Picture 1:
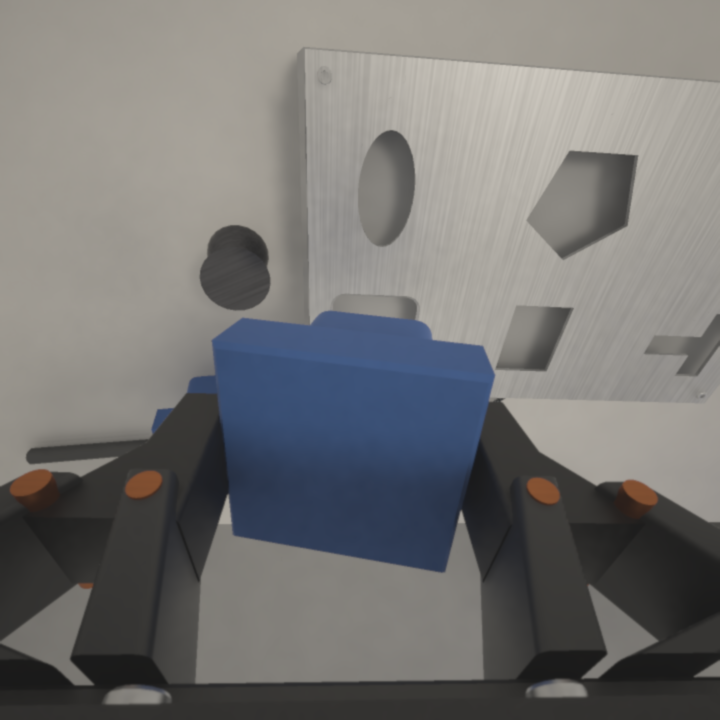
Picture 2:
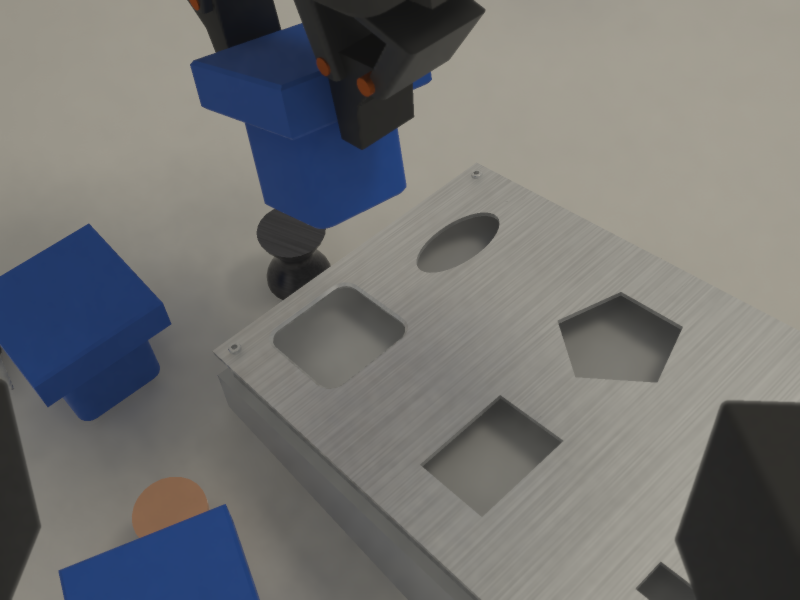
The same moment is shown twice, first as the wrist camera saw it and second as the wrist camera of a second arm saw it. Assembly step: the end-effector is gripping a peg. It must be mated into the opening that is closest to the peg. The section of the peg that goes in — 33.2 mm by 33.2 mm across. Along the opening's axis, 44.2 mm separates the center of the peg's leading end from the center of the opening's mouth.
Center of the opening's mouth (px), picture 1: x=372, y=334
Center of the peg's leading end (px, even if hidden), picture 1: x=368, y=368
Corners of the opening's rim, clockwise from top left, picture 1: x=333, y=295, x=419, y=299, x=407, y=368, x=331, y=366
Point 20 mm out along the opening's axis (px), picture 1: x=376, y=362
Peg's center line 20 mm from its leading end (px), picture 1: x=359, y=403
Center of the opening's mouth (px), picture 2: x=337, y=332
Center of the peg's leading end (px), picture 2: x=335, y=196
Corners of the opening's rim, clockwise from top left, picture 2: x=265, y=337, x=344, y=279, x=411, y=327, x=329, y=391
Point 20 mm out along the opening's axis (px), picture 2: x=324, y=289
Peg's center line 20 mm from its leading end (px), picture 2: x=322, y=132
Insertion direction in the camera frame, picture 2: [0.15, 0.69, 0.71]
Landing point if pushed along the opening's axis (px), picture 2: x=362, y=299
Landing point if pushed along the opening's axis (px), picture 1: x=363, y=301
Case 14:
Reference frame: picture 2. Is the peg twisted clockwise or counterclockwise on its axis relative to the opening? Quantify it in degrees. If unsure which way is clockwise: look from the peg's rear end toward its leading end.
0 deg
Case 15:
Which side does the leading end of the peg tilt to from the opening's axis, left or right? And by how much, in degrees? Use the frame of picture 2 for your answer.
3 deg left
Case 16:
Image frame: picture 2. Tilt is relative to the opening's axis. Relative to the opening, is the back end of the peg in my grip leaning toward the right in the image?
Yes
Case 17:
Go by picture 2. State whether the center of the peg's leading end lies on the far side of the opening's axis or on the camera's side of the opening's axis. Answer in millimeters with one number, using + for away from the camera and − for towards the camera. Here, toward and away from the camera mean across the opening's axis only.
11.4
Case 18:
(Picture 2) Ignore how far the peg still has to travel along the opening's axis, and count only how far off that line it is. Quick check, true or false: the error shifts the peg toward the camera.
False
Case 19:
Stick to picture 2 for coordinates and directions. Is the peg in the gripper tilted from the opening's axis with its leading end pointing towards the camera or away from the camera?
Towards
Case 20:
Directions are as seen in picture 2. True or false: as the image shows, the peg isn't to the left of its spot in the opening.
True
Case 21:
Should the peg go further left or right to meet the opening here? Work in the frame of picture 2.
left
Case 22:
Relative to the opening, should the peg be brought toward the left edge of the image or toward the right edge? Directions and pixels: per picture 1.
It should be brought toward the right edge.
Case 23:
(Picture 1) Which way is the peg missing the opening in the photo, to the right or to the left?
It's missing it to the left.
